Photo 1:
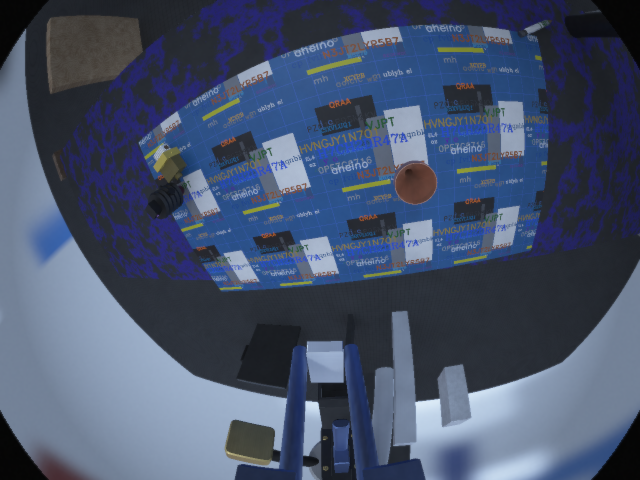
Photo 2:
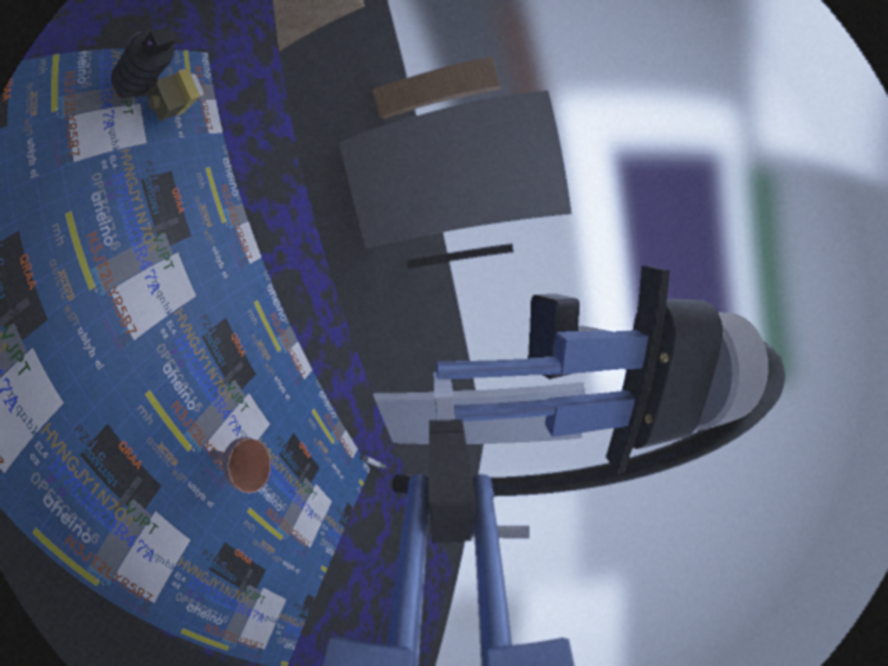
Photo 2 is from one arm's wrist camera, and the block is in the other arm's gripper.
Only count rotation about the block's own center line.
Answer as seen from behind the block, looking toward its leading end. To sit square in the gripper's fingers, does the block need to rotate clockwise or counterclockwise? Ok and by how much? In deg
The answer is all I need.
Counterclockwise, 3°

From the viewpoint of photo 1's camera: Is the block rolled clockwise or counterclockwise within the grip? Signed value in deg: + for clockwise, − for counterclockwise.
3

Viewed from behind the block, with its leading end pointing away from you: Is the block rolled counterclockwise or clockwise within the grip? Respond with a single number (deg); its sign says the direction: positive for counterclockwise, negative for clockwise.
-3
